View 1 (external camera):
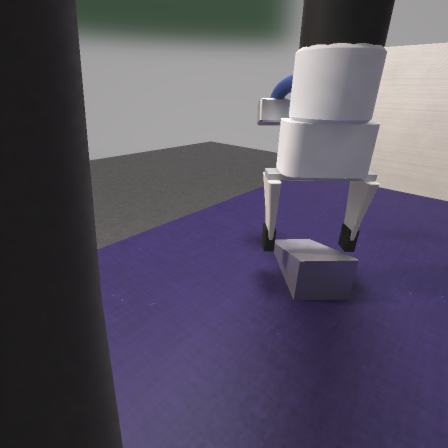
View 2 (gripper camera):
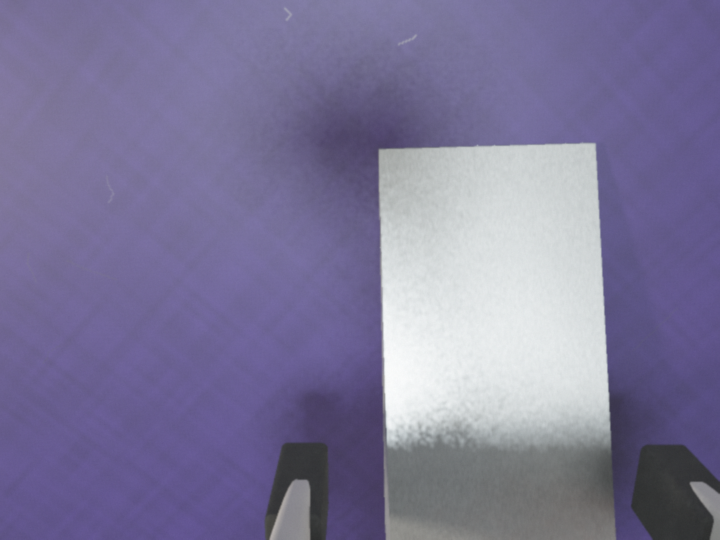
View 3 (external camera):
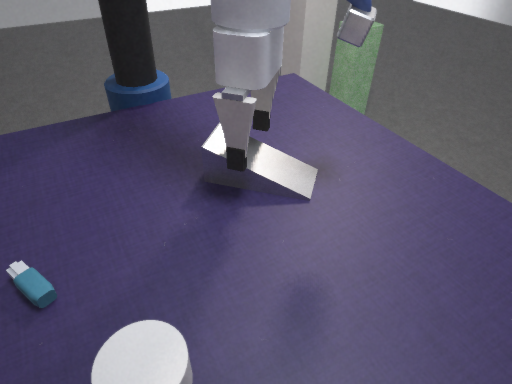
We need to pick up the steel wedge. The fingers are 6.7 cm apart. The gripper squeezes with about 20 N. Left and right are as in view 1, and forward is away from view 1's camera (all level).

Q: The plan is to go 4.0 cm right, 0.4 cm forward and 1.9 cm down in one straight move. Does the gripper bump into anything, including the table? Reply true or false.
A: true
